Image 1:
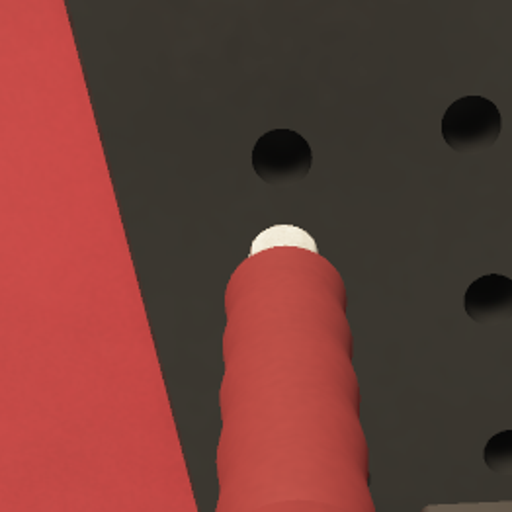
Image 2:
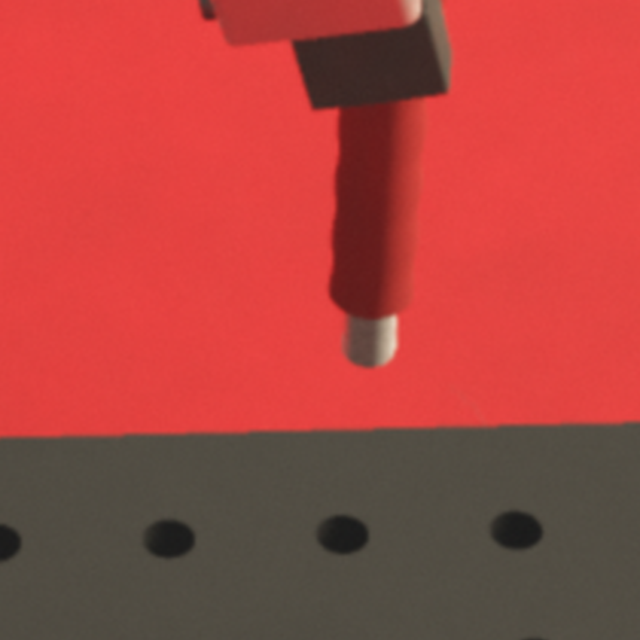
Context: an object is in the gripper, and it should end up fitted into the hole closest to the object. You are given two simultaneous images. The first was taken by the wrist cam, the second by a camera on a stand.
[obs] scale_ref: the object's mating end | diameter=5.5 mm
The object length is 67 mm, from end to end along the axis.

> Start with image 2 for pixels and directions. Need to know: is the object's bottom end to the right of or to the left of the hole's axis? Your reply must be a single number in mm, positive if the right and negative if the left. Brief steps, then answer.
Leading end at (367,351), hole at (342,534)
Gap along the axis ≈ 28.2 mm
Pushed straight in, it lands at (355,534)
Its miss has a component of 12.9 px to the right
Scale that way ≈ 8.99 px/mm
Offset = 12.9 / 8.99 = 1.4 mm
Answer: 1.4

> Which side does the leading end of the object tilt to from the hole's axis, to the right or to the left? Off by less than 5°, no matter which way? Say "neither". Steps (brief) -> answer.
Leading end at (367,351)
30 mm back along its center line: (381,133)
If it were straight, that would be at (381,133)
The difference has a component of 0.0 px to the right
At about 10.06 px/mm, that's 0.0 / 10.06 = 0.0 mm
Its back end leans asin(0.0 / 30) = 0° that way
Answer: neither
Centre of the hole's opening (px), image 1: (281,158)
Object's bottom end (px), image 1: (283,255)
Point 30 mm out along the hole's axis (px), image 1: (287,281)
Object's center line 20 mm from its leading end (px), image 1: (289,372)
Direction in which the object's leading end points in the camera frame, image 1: [-0.06, -0.48, 0.87]
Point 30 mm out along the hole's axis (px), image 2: (354,339)
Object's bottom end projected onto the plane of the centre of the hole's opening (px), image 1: (279,144)
